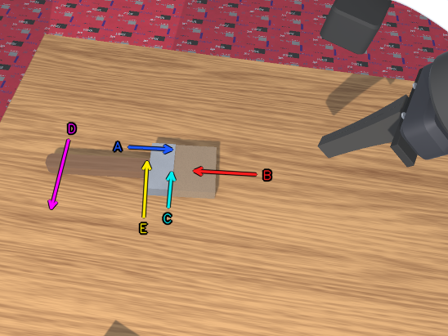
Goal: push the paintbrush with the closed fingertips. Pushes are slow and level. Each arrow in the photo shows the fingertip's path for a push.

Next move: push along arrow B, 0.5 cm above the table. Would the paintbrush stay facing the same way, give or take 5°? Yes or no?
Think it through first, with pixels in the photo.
The push goes from [255, 174] to [194, 171].
In the photo, it goes mostly left.
The center of mass is at [152, 168].
The push's line passes through the center of mass.
Pushing left, through the center of mass, slides it with almost no turn.
Answer: Yes
